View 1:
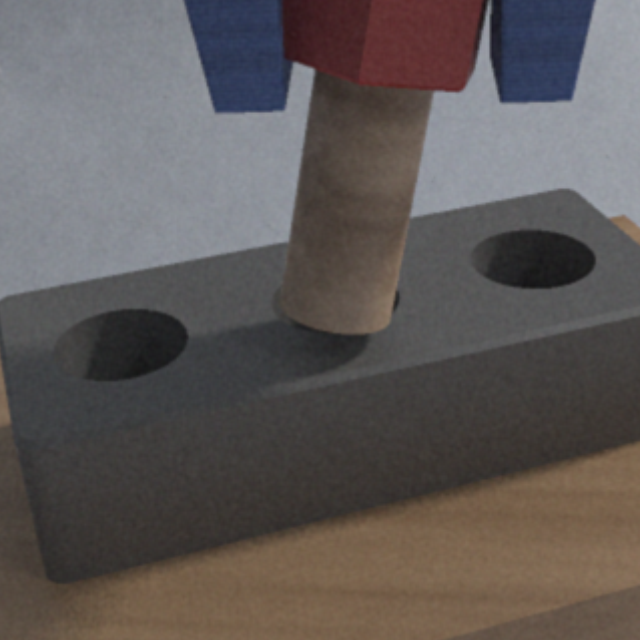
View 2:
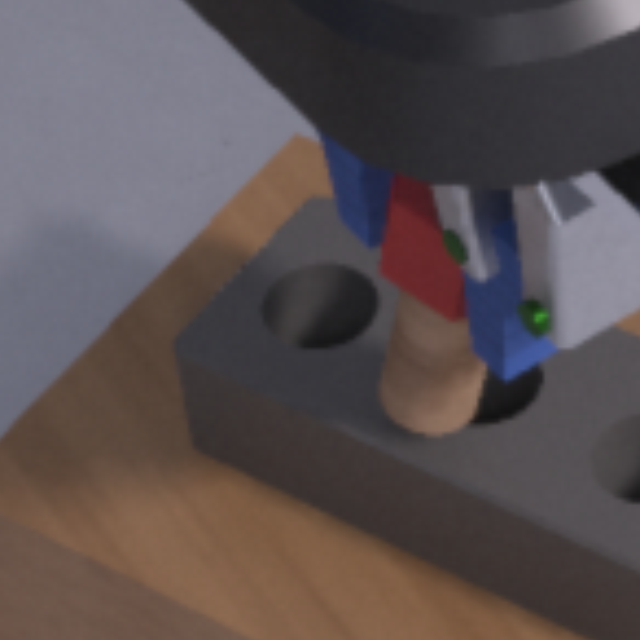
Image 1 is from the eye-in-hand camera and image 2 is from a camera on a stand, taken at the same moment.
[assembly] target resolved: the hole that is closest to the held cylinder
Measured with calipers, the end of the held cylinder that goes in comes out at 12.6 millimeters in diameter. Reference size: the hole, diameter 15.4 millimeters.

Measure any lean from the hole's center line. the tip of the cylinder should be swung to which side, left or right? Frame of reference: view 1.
right
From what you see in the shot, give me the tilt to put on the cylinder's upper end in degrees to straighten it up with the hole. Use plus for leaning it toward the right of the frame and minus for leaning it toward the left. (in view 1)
-12°
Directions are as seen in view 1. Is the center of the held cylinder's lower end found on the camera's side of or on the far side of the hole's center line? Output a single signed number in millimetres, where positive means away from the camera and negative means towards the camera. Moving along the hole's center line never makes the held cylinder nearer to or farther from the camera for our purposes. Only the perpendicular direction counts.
-8.4
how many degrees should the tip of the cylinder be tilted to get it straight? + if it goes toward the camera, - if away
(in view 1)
-8°
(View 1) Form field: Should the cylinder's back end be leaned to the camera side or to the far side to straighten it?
The back end should be leaned 8° to the camera side.
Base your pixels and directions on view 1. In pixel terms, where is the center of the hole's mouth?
(335, 299)
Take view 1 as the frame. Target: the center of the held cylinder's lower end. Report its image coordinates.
(334, 309)
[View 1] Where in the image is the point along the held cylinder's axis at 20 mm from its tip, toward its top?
(364, 136)
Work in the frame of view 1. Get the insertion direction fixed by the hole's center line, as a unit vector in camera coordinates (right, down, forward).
[0.05, 0.84, 0.53]
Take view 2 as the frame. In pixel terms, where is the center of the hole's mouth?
(483, 380)
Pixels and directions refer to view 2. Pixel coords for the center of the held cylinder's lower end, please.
(428, 394)
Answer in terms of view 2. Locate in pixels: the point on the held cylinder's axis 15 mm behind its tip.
(445, 319)
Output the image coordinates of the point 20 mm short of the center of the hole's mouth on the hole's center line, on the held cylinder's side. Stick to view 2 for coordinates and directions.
(469, 270)
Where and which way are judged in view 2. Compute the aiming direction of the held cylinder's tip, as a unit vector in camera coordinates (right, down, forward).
[-0.19, 0.56, 0.80]
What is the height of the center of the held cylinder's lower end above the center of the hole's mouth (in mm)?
3.5
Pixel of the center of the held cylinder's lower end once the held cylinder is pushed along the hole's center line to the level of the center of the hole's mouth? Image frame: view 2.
(430, 413)
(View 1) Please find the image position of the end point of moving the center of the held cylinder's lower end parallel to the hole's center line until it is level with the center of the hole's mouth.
(336, 336)
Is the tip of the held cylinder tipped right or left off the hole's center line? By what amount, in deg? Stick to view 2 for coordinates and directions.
13° left
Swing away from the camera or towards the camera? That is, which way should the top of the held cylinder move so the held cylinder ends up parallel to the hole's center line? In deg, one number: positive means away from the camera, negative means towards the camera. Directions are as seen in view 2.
6
